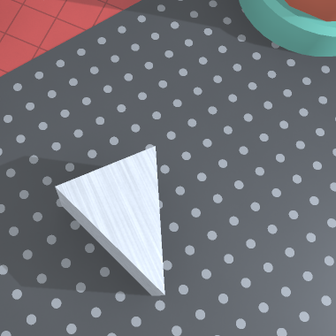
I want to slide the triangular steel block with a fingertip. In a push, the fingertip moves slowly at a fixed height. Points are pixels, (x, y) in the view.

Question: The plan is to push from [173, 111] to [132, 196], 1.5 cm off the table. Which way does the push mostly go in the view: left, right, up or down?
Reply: down

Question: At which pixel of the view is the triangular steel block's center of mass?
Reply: [121, 215]

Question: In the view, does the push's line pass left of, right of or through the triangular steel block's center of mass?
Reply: Through it

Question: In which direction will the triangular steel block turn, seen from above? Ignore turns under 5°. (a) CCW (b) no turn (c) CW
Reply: b
